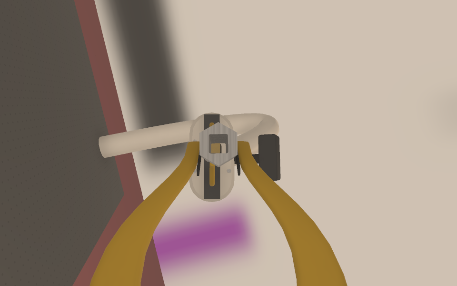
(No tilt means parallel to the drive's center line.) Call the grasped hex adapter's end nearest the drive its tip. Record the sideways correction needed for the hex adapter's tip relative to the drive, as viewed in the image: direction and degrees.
Left, 2°

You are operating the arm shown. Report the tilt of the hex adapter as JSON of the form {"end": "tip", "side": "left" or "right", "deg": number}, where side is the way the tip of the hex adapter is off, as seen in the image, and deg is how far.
{"end": "tip", "side": "right", "deg": 2}

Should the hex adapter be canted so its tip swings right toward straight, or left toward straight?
Left

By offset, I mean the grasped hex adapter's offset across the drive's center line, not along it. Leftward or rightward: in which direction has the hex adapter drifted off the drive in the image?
Rightward

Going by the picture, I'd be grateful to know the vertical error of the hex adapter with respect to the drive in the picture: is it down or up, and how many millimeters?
Down, 3.6 mm
